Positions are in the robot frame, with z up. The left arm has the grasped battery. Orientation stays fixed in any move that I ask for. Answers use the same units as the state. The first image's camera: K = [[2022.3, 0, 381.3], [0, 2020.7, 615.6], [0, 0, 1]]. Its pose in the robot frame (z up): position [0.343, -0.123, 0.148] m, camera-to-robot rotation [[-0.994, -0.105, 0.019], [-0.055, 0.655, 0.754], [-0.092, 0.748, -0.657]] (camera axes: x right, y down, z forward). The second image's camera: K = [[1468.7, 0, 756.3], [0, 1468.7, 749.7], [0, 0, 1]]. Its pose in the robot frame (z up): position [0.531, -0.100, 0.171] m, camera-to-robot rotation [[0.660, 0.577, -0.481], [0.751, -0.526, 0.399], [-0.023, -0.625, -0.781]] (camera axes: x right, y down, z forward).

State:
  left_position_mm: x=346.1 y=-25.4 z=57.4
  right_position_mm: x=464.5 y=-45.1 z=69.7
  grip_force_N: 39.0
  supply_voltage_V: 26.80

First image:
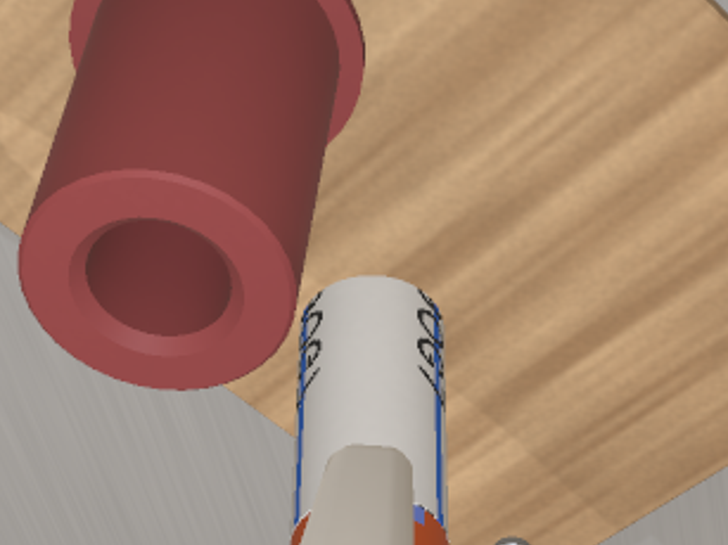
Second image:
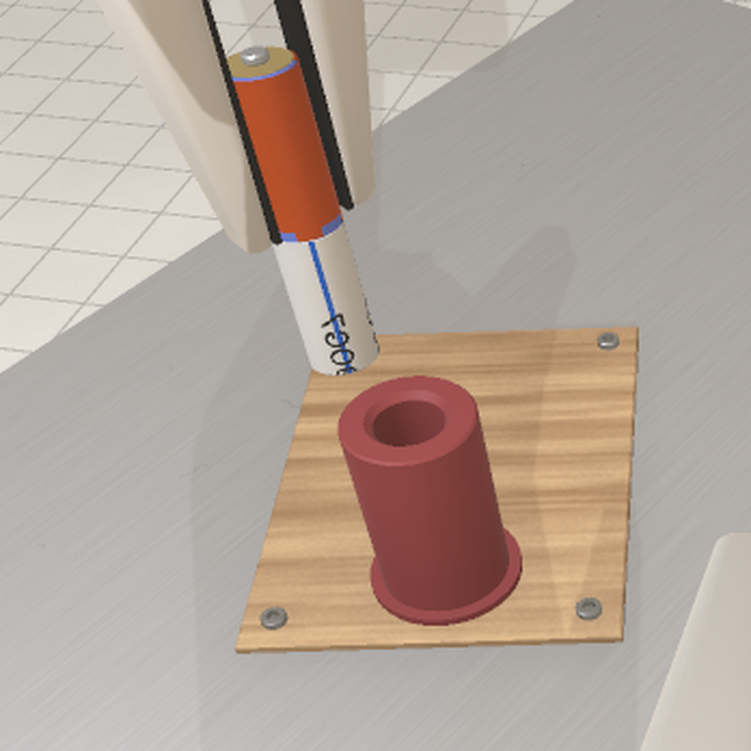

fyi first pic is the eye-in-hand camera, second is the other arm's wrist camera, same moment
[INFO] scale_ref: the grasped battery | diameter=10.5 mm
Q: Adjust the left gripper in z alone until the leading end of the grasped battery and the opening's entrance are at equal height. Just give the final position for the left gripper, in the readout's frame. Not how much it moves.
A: x=346.1 y=-25.4 z=55.5
